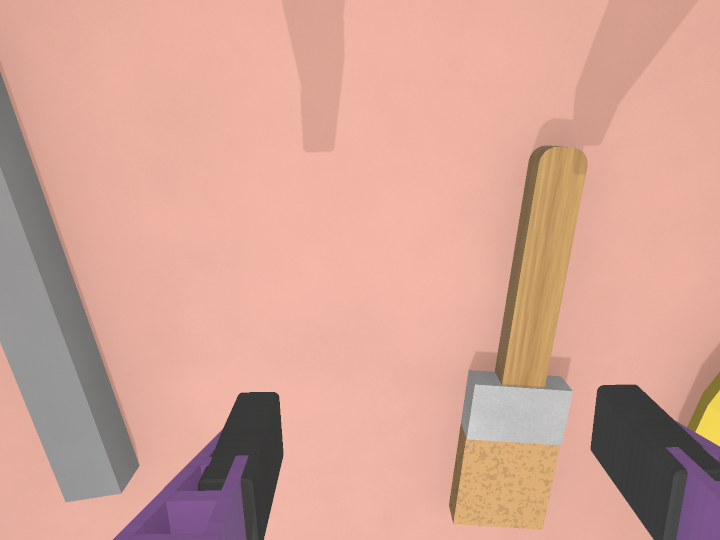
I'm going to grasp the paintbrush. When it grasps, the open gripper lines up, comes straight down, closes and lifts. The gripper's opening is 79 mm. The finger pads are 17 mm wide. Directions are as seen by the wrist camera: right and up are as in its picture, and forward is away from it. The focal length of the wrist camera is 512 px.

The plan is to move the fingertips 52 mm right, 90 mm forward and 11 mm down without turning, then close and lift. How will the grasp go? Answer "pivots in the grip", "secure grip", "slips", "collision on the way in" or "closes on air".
secure grip
